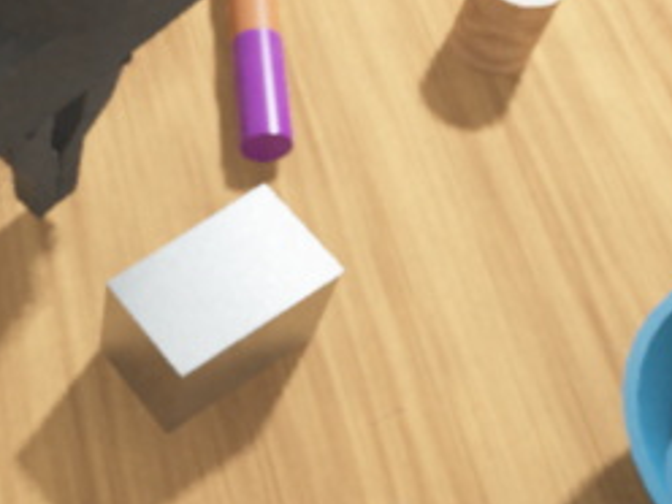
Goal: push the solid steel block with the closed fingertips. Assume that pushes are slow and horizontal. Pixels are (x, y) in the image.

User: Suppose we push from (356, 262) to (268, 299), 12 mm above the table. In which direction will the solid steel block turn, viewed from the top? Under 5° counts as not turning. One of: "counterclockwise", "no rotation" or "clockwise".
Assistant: no rotation

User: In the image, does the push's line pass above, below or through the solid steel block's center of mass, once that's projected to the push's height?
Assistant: Through it

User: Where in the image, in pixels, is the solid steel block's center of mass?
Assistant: (215, 311)

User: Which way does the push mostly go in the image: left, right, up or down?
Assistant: left
